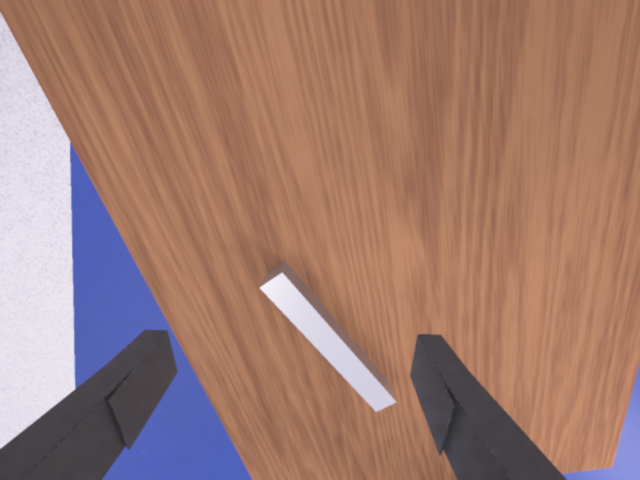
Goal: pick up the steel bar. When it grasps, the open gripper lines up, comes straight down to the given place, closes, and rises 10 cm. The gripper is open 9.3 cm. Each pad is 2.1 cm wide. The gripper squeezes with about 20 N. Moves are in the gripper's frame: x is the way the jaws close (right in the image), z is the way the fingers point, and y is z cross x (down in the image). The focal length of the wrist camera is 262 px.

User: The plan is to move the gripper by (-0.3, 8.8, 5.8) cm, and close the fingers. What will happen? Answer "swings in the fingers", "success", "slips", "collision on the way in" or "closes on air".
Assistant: collision on the way in

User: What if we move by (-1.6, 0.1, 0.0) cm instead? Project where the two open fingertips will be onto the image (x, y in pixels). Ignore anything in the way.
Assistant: (133, 353) and (372, 357)

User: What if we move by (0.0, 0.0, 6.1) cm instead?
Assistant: (226, 275) and (380, 277)

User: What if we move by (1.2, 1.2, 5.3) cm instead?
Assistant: (244, 300) and (401, 303)

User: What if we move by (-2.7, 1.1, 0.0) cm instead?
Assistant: (110, 371) and (341, 375)
